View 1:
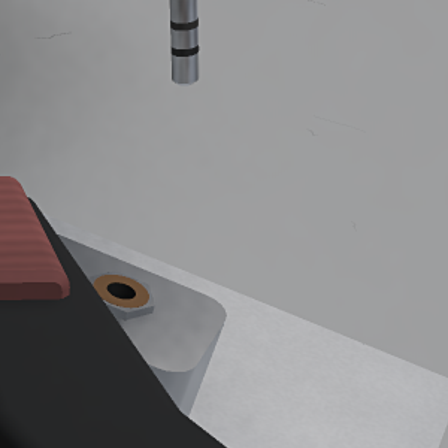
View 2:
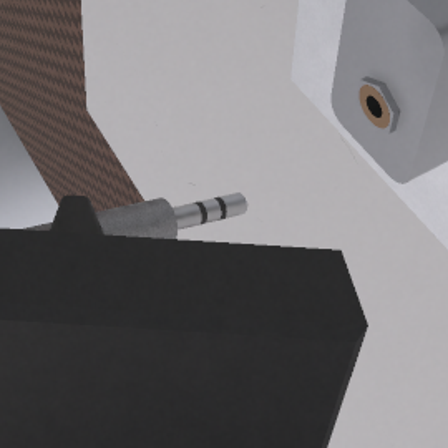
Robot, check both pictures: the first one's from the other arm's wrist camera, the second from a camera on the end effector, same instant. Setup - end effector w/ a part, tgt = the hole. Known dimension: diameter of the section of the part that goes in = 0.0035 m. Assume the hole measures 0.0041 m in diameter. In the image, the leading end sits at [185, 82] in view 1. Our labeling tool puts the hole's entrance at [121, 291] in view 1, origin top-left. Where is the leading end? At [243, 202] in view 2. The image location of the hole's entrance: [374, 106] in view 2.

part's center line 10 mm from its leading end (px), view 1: [183, 8]
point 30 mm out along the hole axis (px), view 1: [184, 99]
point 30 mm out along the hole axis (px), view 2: [219, 183]
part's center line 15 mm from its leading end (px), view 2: [159, 222]
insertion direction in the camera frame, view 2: [0.89, -0.42, 0.18]
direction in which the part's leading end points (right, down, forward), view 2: [0.91, -0.18, 0.38]
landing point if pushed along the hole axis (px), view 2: [399, 124]
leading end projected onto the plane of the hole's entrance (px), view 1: [125, 268]
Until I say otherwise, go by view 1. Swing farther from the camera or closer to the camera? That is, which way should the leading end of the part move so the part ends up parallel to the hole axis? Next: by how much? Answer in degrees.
0 degrees
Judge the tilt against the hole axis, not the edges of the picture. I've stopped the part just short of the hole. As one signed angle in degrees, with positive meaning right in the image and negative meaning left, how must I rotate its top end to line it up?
18°
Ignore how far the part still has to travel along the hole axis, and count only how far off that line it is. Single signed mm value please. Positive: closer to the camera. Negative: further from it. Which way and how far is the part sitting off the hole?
-6
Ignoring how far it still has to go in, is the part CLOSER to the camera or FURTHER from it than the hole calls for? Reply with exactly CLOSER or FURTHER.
FURTHER
